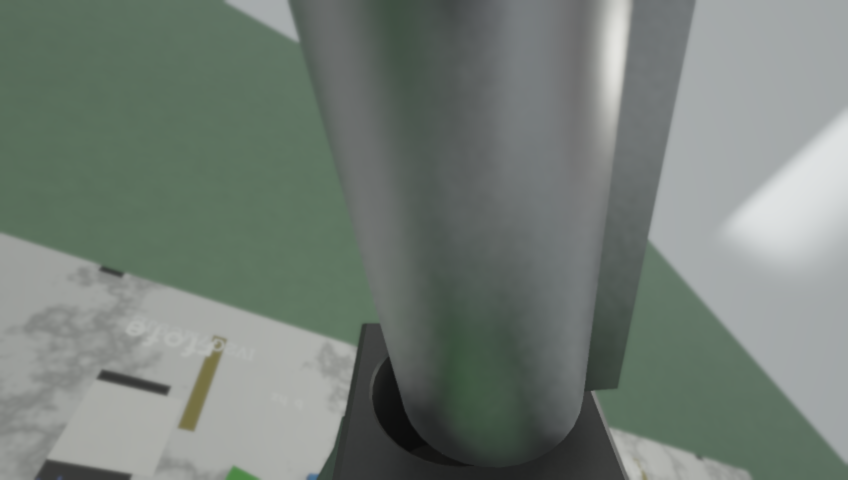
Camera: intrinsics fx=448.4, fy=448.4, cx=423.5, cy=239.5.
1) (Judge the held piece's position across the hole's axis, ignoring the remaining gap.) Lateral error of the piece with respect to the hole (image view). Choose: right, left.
Right
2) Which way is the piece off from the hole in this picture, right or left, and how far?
Right, 7.7 mm
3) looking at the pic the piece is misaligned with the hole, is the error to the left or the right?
to the right
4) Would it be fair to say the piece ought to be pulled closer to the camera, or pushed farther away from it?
pushed
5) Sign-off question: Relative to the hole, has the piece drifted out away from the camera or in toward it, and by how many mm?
In toward the camera, 4.1 mm
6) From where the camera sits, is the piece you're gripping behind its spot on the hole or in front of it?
In front
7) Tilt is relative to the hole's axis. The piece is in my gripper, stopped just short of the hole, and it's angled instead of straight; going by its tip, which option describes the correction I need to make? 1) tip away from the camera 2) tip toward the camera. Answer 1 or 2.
2
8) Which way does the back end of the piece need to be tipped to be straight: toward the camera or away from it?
The back end needs to be tipped away from the camera.
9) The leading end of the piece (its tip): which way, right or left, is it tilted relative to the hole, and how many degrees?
Right, 7.8°
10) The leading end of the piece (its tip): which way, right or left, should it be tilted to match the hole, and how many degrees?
Left, 7.8°
